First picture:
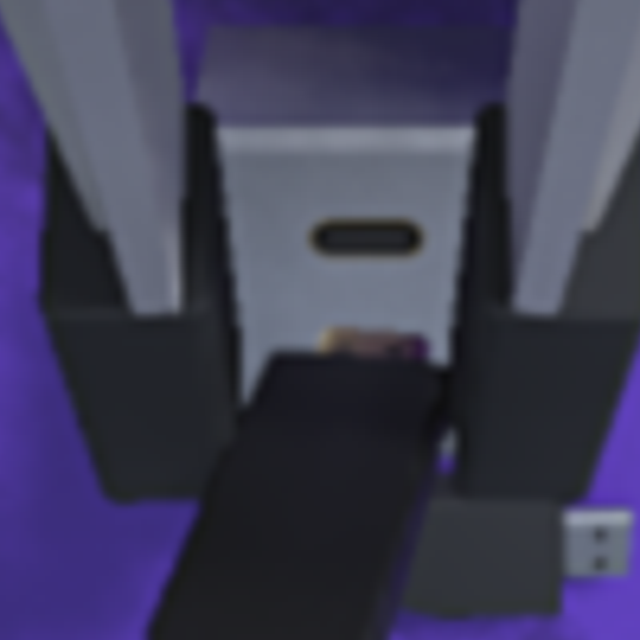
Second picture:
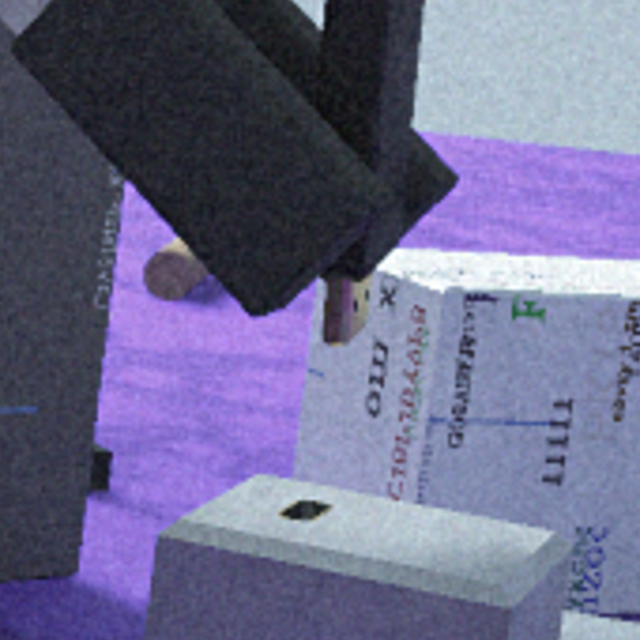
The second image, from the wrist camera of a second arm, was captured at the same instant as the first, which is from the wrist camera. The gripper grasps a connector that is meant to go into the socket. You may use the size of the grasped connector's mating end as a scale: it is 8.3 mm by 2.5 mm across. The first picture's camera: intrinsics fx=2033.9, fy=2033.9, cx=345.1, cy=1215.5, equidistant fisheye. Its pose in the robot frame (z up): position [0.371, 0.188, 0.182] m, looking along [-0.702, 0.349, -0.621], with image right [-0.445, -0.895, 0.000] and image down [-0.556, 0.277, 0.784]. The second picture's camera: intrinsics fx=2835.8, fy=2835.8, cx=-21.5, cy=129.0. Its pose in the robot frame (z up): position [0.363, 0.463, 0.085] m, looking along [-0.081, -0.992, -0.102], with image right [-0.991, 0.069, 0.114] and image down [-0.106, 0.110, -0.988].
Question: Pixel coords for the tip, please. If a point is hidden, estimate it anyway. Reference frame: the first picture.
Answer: x=376, y=342
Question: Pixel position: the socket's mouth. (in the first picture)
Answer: x=366, y=238
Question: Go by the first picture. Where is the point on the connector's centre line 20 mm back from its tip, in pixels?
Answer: x=326, y=478
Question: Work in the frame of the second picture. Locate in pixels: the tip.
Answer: x=344, y=333
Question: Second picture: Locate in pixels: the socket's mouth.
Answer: x=305, y=511
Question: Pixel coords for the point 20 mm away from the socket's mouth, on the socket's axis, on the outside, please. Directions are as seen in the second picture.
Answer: x=333, y=292
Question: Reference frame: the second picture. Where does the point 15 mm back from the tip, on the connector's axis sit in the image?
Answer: x=359, y=172
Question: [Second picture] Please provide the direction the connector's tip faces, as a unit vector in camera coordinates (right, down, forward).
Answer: [-0.06, 0.96, 0.27]
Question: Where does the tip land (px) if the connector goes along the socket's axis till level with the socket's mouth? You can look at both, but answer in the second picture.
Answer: x=321, y=512
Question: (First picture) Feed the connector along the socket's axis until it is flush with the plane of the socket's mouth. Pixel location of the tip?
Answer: x=374, y=252
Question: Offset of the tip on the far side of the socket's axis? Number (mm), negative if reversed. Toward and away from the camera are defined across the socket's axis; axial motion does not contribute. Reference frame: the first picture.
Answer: 1
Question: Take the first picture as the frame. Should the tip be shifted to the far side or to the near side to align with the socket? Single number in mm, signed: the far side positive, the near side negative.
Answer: -1
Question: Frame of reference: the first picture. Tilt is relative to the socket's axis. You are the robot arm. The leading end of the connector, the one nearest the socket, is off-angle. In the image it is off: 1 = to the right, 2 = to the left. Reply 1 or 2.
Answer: 1
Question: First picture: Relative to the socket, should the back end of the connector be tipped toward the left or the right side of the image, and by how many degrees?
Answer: Toward the right side, 10 degrees
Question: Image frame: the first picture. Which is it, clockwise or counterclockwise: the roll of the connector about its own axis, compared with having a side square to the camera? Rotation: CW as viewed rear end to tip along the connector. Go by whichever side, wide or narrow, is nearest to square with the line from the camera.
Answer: Counterclockwise
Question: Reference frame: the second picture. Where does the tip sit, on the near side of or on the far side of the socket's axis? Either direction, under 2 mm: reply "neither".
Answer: neither
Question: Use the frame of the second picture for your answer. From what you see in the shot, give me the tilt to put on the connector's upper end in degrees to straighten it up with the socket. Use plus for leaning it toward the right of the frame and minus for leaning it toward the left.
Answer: 2°
